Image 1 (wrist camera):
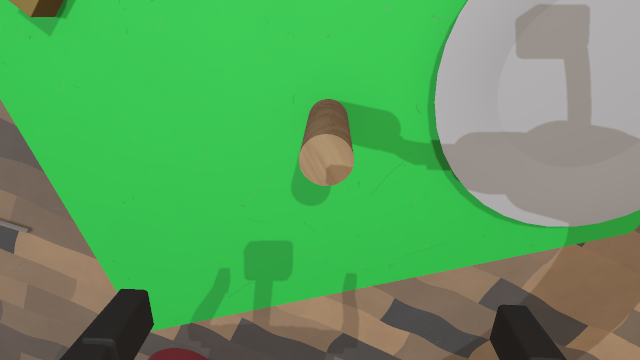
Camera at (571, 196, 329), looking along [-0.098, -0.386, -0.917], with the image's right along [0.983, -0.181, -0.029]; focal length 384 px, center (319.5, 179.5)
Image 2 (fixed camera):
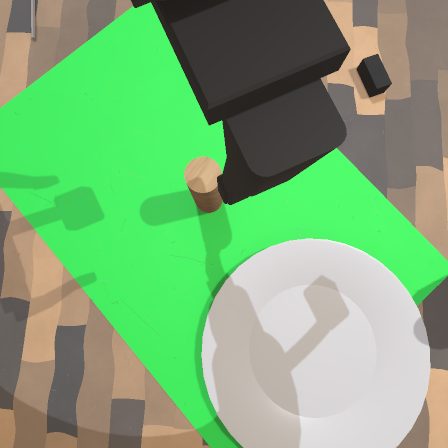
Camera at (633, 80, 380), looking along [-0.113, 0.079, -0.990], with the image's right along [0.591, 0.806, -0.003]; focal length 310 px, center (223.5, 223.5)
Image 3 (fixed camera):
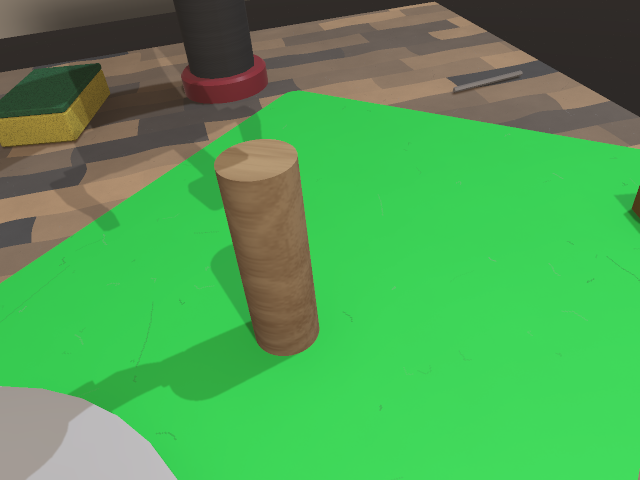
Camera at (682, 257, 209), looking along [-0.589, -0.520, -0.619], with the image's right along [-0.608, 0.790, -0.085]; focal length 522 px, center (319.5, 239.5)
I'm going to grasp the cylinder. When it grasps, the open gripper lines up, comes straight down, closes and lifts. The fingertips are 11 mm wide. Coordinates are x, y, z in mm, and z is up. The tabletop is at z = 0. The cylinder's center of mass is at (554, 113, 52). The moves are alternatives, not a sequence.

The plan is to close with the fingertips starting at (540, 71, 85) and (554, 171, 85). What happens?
It's held firmly, and lifts cleanly.

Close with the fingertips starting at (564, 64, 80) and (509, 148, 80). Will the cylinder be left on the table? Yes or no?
Yes

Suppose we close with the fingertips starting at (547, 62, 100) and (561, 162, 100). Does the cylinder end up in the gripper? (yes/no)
yes

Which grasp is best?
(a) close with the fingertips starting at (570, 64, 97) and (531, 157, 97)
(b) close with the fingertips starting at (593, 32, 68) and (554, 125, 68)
(a)

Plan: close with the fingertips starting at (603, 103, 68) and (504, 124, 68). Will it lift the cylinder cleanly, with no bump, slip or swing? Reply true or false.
true

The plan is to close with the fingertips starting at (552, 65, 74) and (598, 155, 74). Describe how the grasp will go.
It slips out as the fingers close.

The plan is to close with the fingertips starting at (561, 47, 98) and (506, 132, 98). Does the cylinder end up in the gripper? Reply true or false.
false

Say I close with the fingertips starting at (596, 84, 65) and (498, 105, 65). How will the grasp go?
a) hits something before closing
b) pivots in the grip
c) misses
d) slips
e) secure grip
d

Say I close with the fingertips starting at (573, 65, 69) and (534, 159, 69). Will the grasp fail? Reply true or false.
false

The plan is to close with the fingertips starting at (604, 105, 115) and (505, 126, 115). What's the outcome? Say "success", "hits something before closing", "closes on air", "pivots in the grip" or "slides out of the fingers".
closes on air
